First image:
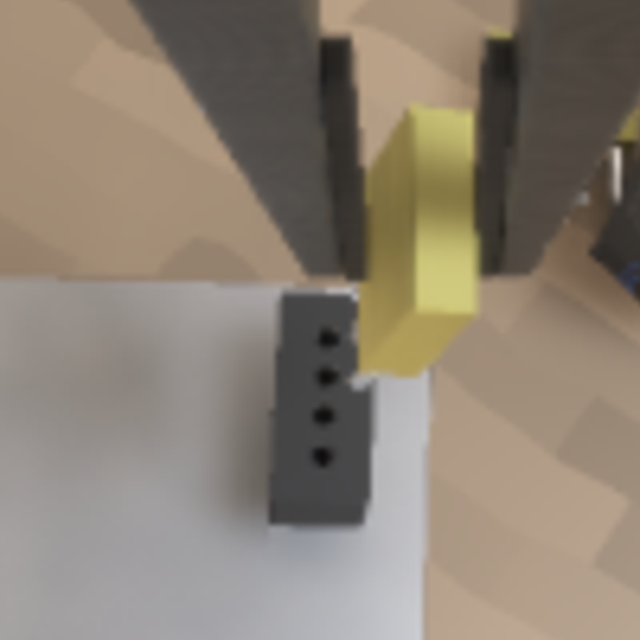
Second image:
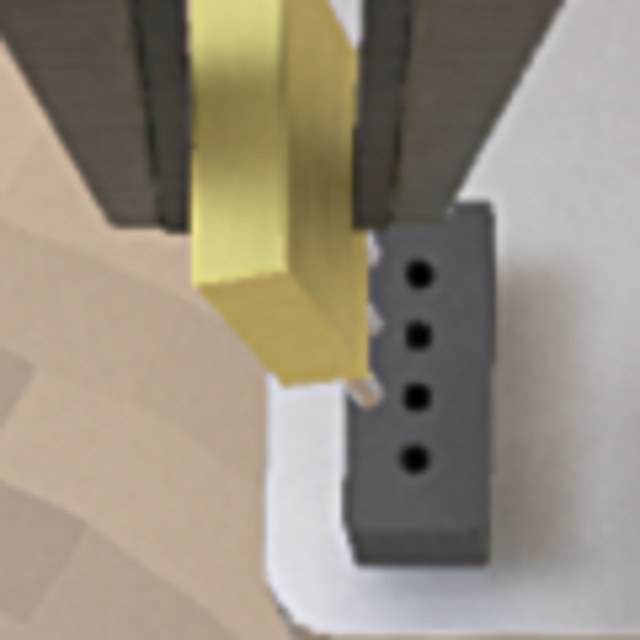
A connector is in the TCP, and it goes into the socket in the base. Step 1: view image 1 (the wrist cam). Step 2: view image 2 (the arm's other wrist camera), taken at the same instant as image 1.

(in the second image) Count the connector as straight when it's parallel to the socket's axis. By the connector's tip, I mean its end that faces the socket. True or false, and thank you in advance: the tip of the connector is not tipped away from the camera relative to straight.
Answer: True
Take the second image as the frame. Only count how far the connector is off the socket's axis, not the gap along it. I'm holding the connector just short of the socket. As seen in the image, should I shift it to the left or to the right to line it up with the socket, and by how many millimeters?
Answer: To the right, 2.9 mm
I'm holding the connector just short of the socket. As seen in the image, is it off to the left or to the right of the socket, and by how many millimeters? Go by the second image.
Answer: To the left, 2.9 mm
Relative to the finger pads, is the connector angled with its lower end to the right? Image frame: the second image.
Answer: Yes
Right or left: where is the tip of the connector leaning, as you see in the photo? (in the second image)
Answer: right
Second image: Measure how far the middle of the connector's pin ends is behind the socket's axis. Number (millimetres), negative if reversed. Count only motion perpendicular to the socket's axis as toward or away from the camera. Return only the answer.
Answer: -1.8
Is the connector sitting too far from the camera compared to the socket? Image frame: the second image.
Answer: No
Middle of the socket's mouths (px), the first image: (324, 395)
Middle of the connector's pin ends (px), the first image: (358, 315)
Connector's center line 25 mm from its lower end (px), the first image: (432, 221)
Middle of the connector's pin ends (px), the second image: (367, 290)
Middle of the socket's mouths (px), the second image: (417, 365)
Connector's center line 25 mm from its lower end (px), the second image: (256, 129)
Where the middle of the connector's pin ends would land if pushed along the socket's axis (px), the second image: (386, 393)
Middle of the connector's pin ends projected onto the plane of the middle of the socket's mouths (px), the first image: (346, 379)
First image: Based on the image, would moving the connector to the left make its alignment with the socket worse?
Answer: No
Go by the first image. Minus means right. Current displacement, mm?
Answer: -2.2 mm
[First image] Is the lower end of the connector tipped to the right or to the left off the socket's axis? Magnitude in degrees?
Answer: Left, 11 degrees
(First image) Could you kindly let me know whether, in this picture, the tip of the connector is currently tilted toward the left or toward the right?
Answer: The tip is tilted toward the left.
